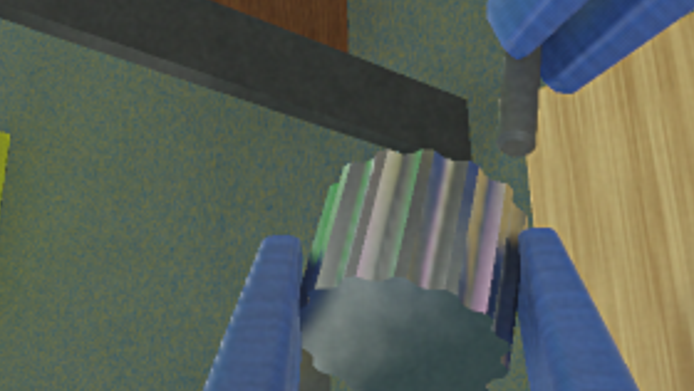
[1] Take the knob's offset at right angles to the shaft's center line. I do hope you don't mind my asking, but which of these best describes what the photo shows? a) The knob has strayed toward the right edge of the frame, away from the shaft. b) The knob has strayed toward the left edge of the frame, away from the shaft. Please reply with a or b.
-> b

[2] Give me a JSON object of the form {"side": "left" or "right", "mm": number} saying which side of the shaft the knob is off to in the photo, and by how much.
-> {"side": "left", "mm": 10.2}

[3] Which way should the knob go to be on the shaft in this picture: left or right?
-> right

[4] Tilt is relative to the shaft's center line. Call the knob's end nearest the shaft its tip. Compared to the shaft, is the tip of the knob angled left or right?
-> Right.

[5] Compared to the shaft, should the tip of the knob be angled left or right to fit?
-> Left.

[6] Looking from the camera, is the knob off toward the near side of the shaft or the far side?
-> Near side

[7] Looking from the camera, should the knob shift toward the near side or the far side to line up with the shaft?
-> Far side
